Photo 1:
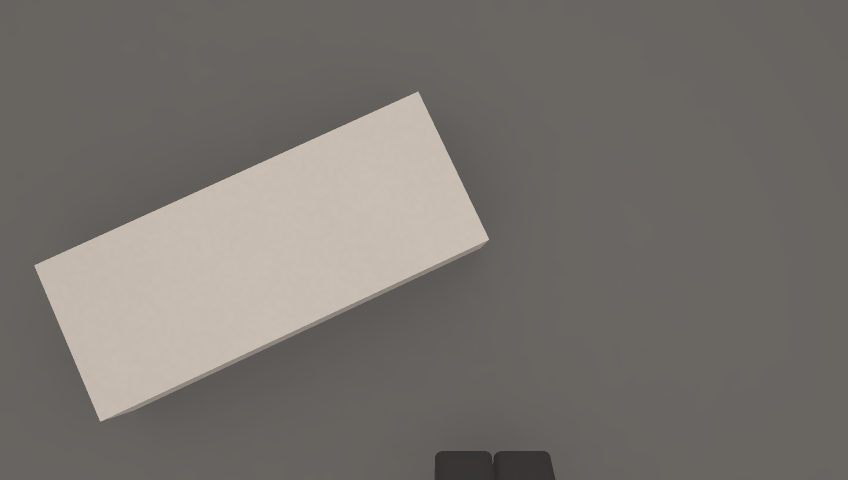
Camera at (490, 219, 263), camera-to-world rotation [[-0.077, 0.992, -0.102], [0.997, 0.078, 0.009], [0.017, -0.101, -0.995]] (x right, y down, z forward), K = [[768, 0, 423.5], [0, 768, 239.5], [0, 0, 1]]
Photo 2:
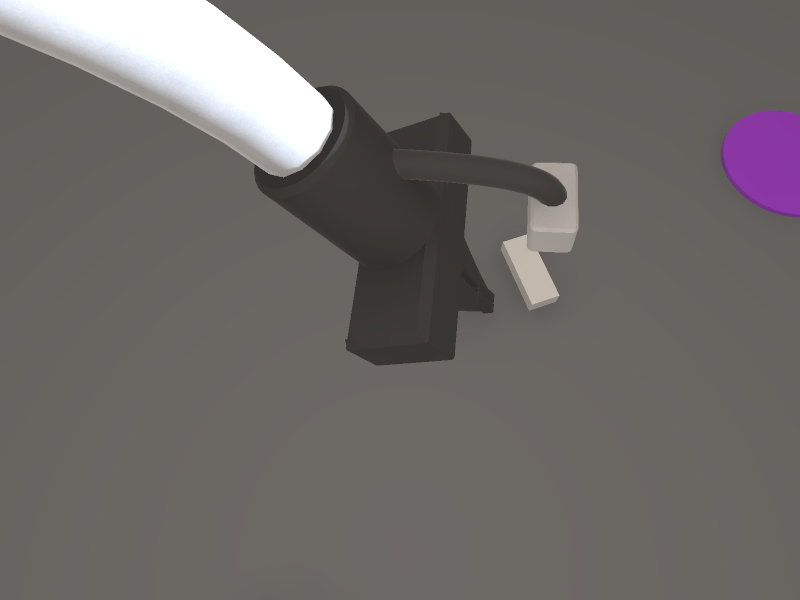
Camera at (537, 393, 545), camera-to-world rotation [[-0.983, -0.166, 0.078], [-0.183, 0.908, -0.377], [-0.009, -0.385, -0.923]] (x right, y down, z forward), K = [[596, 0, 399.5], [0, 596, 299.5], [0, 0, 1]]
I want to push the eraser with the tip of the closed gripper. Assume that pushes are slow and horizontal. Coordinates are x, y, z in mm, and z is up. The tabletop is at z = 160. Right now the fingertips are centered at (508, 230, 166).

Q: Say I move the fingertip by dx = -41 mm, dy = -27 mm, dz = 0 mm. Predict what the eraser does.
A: It slides, and turns counterclockwise by about 50° (seen from above).

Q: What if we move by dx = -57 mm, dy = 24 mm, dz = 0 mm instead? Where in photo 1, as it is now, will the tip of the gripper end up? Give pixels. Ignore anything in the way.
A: (705, 44)
